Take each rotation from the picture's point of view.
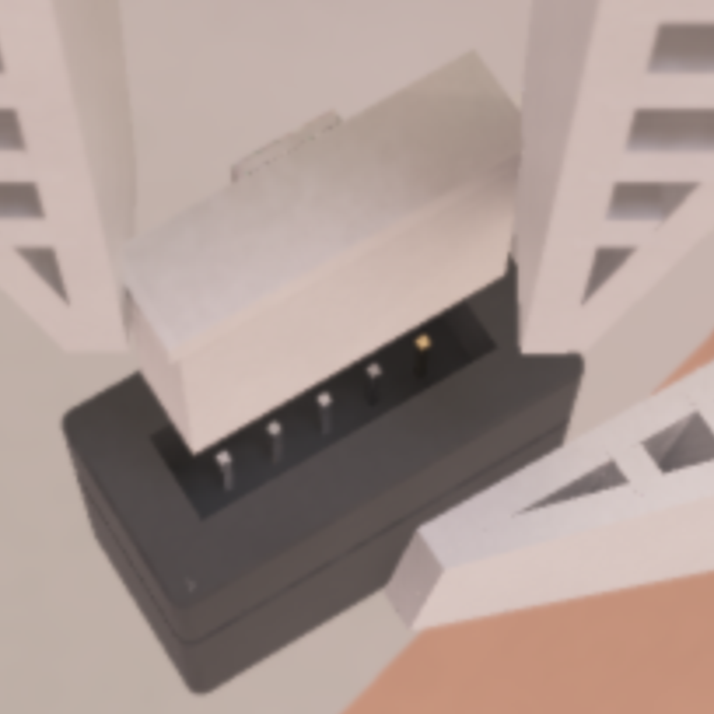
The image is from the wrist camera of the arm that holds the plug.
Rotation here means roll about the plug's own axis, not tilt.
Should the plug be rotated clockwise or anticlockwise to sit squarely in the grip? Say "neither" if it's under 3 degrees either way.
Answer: Clockwise
